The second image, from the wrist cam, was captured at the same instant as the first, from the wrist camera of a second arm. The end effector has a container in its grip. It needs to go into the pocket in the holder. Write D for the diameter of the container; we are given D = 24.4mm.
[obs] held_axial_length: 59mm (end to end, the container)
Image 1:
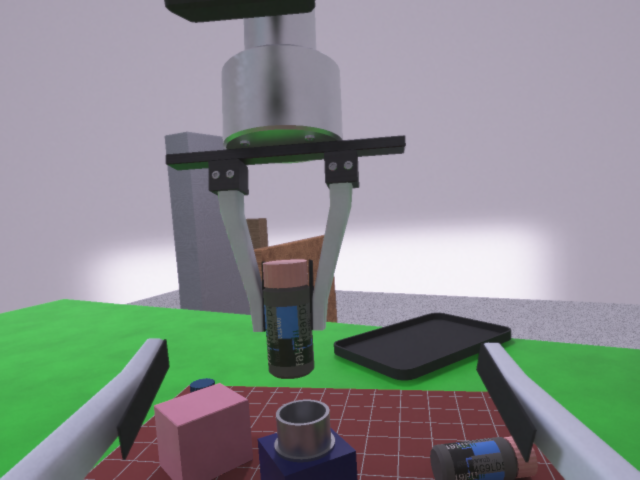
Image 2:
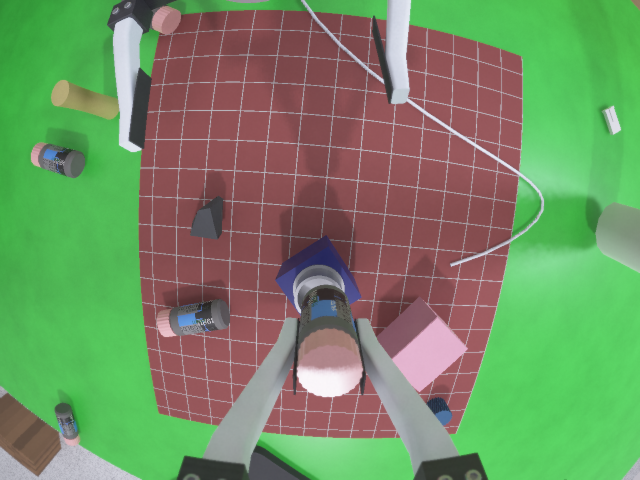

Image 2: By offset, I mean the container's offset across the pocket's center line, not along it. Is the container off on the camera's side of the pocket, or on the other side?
the camera's side
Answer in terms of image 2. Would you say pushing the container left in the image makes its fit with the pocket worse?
No
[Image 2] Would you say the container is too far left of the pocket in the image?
No
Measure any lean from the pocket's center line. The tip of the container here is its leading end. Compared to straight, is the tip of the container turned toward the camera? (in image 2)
Yes
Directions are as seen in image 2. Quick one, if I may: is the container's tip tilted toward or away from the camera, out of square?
Toward
